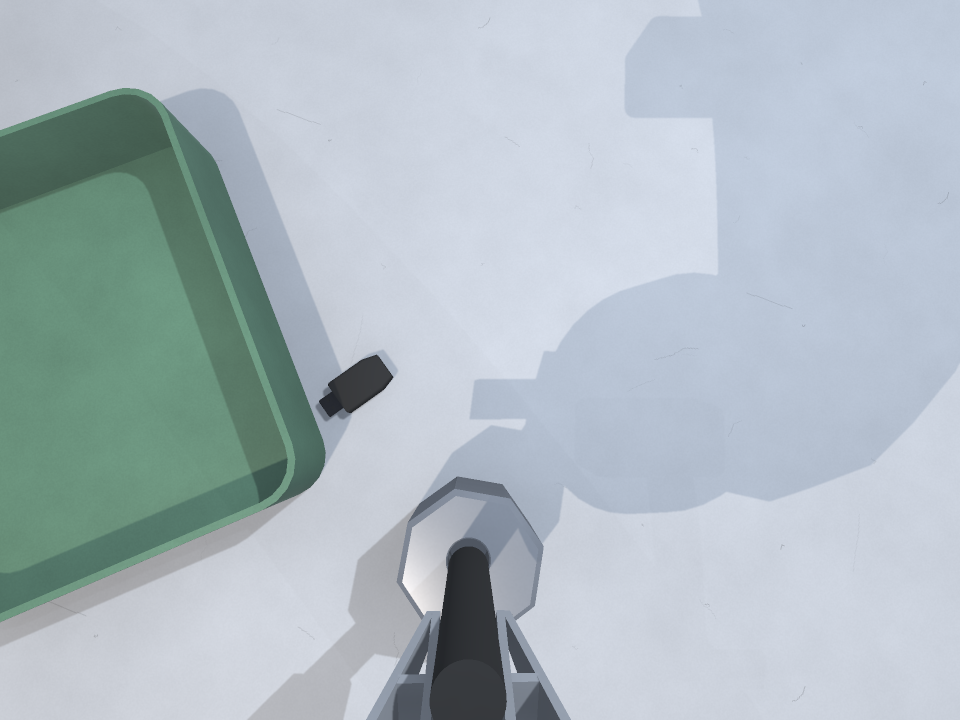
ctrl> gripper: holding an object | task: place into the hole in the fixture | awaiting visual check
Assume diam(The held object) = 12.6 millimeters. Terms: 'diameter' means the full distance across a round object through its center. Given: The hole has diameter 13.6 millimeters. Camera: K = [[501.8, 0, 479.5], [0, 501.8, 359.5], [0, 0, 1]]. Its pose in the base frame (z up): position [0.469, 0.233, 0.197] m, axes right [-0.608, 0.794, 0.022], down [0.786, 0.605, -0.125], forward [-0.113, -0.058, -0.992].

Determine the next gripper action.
Move the object 1 mm toward the top of the picture. Then guide it straight in.
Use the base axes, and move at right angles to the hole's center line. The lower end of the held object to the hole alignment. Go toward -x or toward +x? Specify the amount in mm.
-x, 1 mm
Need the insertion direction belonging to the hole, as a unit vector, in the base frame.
[0.00, 0.00, -1.00]
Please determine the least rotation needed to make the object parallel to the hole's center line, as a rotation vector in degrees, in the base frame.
[0, 0, 0]
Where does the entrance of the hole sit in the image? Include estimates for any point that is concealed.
(468,560)
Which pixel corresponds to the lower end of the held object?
(468,567)
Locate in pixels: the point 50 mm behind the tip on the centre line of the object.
(468,633)
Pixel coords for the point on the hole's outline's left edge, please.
(447,560)
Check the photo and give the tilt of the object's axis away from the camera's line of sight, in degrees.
15°
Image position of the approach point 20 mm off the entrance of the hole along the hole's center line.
(468,580)
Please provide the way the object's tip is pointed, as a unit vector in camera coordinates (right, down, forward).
[-0.02, 0.12, 0.99]
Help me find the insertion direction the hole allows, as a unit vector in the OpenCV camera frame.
[-0.02, 0.12, 0.99]
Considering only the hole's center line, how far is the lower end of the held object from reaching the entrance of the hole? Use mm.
Hard to tell when looking along the axis: roughly 0 to 11 mm. A side view would help.
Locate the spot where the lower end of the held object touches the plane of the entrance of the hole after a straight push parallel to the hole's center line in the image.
(468,563)
